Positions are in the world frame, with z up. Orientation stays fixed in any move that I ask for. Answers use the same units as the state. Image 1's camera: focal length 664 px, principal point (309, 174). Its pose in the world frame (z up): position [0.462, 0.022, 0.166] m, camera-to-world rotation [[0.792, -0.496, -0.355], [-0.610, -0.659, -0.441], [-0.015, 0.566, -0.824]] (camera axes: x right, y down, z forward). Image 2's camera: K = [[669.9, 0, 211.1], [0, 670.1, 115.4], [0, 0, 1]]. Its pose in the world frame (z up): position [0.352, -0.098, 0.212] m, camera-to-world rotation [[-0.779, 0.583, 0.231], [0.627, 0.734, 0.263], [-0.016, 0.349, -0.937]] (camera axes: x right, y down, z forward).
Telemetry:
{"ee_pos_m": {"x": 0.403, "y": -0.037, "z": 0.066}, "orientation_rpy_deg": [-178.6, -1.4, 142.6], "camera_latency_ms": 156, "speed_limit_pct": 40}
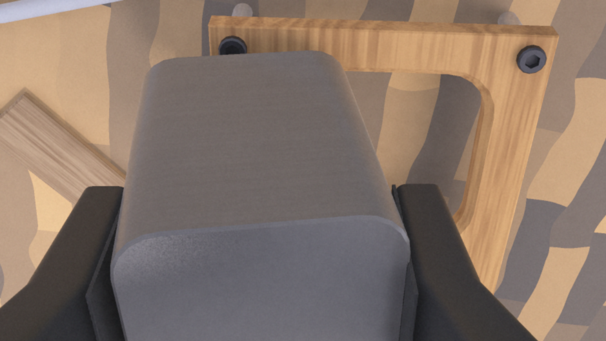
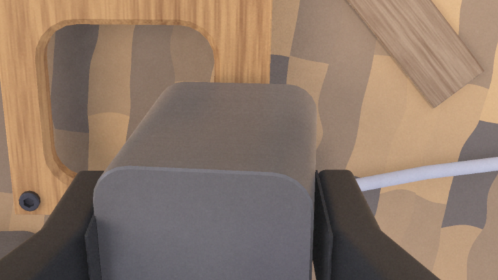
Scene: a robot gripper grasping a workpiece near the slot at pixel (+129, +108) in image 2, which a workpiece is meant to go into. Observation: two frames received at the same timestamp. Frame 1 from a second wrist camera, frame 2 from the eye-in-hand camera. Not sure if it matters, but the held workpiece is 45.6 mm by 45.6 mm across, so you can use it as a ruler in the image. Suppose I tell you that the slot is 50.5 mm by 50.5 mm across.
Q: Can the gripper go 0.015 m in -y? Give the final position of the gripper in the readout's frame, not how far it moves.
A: {"x": 0.403, "y": -0.052, "z": 0.066}

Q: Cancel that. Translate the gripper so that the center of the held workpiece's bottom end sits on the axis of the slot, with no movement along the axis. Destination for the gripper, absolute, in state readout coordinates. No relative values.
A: {"x": 0.421, "y": -0.066, "z": 0.066}

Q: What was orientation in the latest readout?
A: [-178.6, -1.4, 142.6]
